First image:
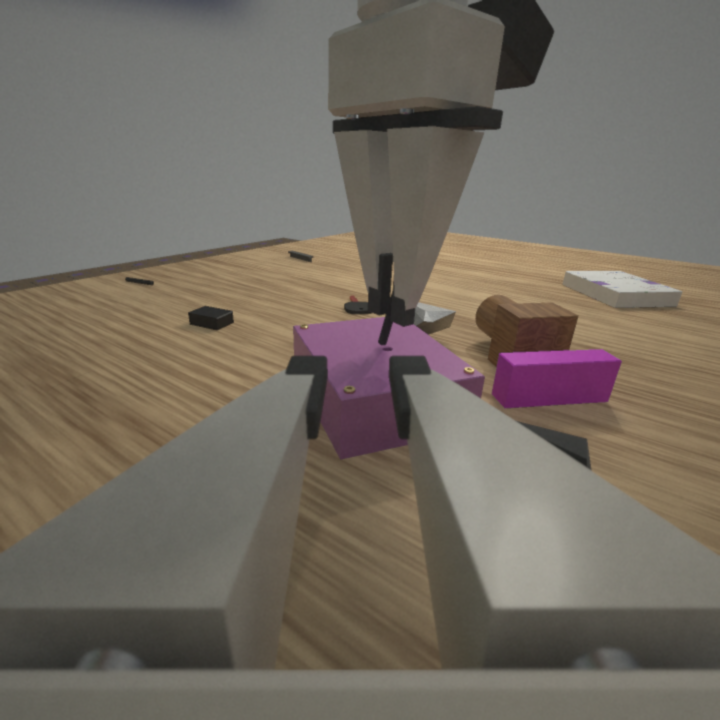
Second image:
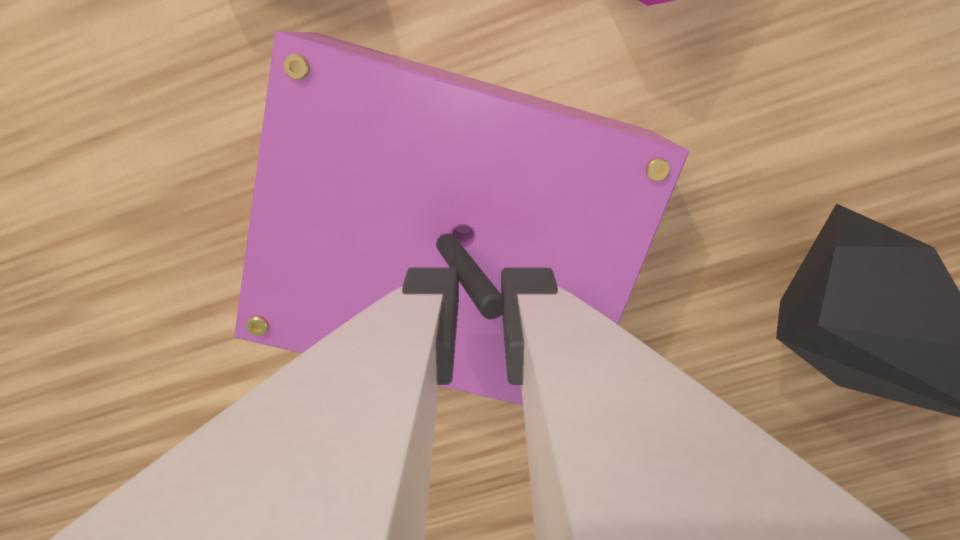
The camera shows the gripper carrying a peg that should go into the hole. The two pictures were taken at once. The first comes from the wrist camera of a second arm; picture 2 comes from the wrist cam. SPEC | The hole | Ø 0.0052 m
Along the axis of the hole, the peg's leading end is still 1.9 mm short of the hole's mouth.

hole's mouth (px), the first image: (387, 348)
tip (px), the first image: (381, 343)
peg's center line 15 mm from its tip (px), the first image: (388, 320)
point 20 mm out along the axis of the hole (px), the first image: (389, 313)
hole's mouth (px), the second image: (463, 237)
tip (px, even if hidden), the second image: (446, 242)
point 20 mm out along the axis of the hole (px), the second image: (460, 269)
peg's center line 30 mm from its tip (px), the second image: (487, 298)
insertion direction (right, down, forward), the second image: [0.00, -0.37, 0.93]
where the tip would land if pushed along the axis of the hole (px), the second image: (446, 240)
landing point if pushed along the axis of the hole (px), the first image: (381, 346)
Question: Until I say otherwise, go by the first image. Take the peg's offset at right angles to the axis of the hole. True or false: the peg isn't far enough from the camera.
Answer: False
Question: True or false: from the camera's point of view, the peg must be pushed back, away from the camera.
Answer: False
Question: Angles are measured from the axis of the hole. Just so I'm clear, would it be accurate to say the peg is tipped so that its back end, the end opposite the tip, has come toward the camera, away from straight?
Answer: Yes
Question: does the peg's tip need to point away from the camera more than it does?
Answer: no
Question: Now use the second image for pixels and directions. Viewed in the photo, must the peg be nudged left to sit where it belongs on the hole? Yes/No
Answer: No
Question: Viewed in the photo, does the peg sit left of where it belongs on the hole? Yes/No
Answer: Yes
